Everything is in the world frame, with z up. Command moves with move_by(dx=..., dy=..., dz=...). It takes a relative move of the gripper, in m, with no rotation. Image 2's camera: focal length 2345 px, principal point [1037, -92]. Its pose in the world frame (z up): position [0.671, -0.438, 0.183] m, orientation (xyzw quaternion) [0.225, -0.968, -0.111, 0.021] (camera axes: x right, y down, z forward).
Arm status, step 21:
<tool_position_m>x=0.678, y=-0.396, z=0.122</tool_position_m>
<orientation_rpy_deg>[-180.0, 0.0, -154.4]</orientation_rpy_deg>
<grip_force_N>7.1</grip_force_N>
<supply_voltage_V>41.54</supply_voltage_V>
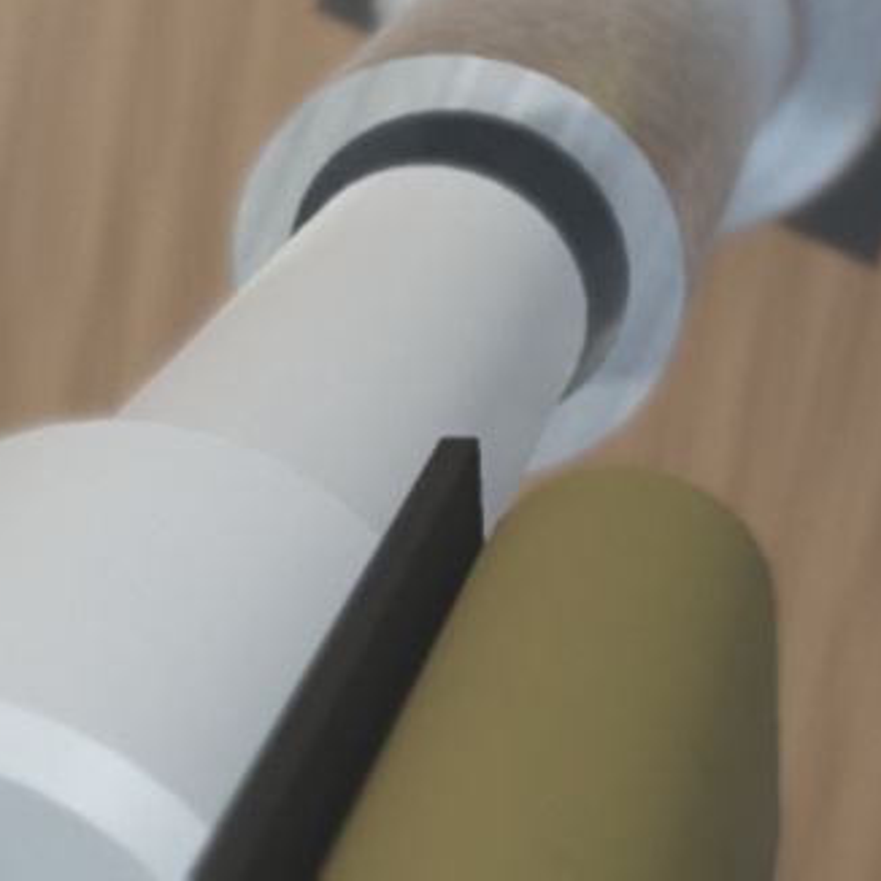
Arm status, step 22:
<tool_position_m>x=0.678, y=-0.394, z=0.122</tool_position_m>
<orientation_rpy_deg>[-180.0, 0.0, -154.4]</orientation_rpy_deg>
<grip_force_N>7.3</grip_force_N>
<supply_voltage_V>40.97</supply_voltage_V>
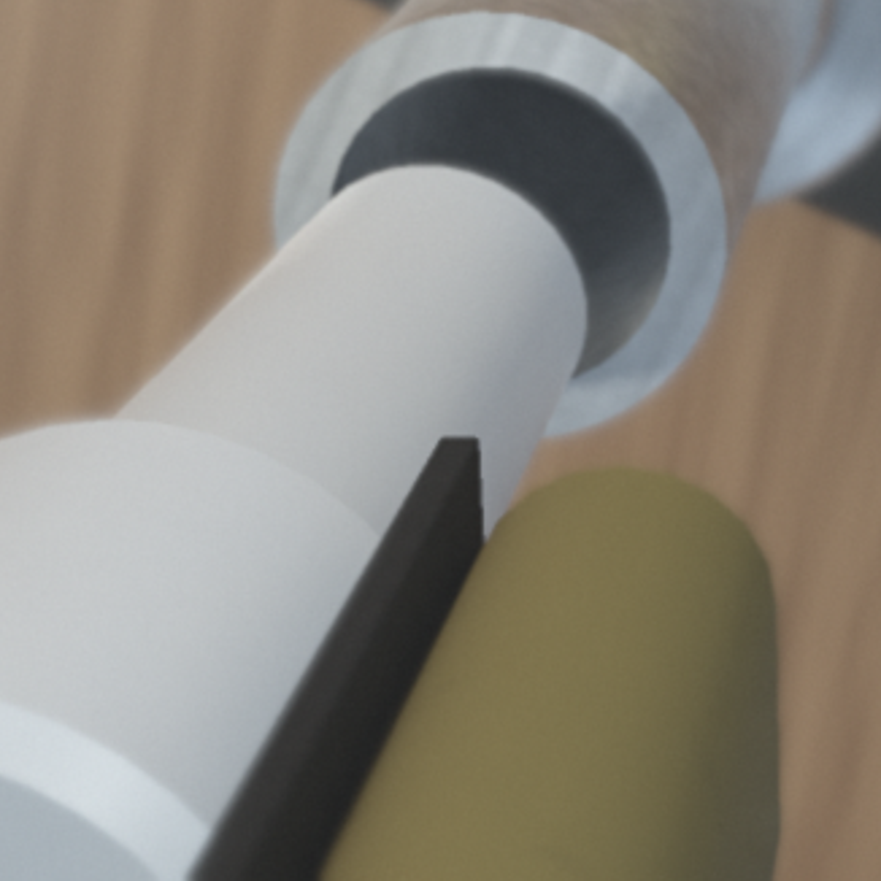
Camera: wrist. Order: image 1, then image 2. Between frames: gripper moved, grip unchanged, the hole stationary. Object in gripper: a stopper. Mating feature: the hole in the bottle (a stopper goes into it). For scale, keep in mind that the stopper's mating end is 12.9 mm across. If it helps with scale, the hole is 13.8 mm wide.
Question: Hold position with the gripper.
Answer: move_by(dx=0.000, dy=0.000, dz=0.000)
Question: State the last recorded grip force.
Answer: 7.3 N
